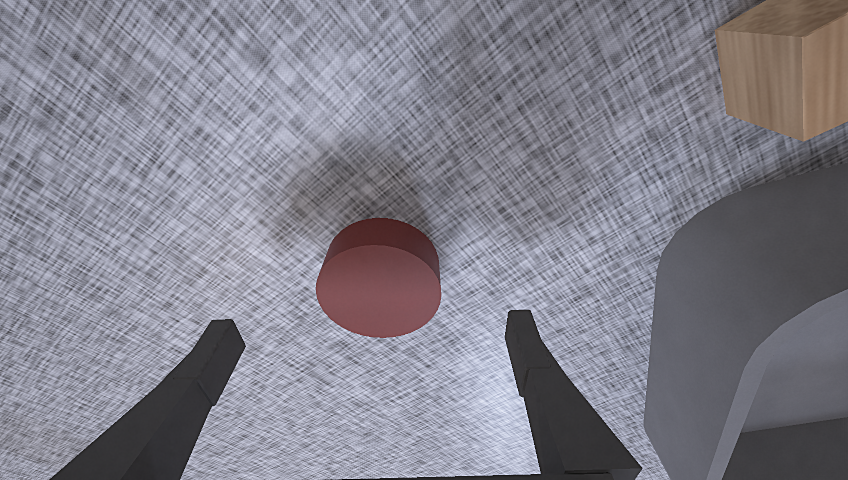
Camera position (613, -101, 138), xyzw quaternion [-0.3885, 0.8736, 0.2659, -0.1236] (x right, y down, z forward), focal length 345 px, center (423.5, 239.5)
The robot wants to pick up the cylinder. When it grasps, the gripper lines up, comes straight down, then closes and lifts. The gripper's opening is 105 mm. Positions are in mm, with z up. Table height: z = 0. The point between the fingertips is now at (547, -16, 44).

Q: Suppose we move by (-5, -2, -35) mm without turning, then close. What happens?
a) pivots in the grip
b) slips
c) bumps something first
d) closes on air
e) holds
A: e

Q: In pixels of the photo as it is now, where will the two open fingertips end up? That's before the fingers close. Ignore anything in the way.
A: (283, 280) and (500, 273)

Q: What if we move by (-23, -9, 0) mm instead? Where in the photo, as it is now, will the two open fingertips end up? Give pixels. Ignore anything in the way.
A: (301, 350) and (555, 342)

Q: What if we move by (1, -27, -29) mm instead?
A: (300, 251) and (542, 242)
